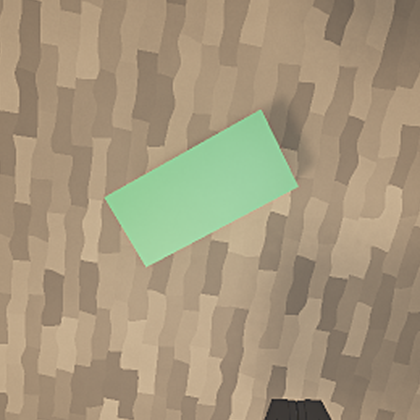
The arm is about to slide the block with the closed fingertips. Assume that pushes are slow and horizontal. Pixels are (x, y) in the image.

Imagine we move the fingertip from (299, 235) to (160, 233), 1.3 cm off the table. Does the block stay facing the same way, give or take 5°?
No.
